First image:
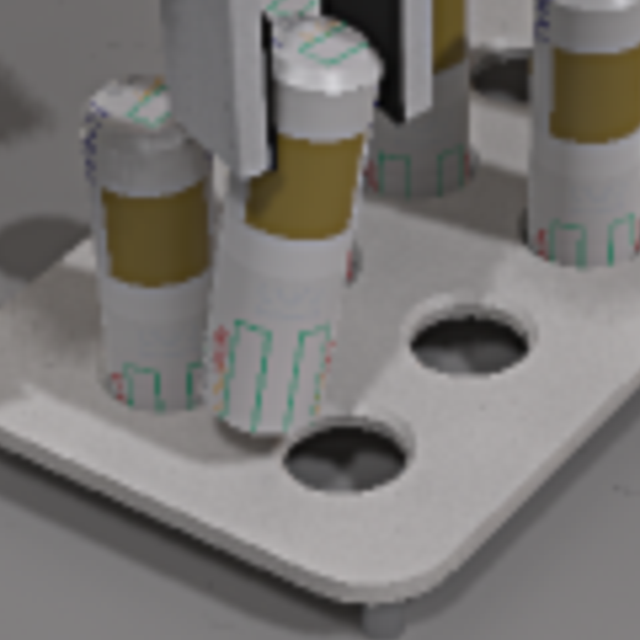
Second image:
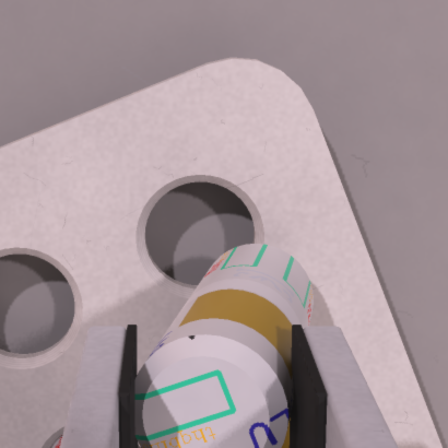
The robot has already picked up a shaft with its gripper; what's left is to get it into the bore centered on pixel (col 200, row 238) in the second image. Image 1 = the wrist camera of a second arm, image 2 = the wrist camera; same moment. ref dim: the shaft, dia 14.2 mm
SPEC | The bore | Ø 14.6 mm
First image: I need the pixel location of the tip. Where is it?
x=259, y=406
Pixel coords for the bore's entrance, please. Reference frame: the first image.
x=344, y=446
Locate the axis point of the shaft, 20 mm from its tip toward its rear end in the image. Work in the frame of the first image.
x=282, y=253
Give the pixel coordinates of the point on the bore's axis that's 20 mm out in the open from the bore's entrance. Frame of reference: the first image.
x=339, y=301
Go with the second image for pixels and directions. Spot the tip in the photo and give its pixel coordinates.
x=258, y=295
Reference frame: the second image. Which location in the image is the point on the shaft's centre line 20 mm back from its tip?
x=239, y=339
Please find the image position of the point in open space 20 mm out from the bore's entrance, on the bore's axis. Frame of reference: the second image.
x=204, y=280
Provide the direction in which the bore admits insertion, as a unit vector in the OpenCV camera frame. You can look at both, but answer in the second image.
[0.00, -0.19, 0.98]
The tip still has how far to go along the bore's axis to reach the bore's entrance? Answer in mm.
4.8 mm
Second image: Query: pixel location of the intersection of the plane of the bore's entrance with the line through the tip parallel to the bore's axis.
x=255, y=285
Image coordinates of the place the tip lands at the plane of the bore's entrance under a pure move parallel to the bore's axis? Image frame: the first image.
x=261, y=439
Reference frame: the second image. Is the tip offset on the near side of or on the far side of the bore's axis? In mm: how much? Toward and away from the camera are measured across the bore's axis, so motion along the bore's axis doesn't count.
7.8 mm to the far side
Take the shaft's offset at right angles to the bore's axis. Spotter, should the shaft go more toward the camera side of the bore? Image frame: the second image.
Yes
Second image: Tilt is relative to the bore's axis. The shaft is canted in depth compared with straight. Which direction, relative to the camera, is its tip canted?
Away from the camera
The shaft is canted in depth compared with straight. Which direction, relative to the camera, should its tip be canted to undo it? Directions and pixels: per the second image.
Toward the camera
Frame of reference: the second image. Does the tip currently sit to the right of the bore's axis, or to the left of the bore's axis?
right
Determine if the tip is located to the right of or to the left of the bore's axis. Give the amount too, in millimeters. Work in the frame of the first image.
9.6 mm left
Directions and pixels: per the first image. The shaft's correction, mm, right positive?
9.6 mm
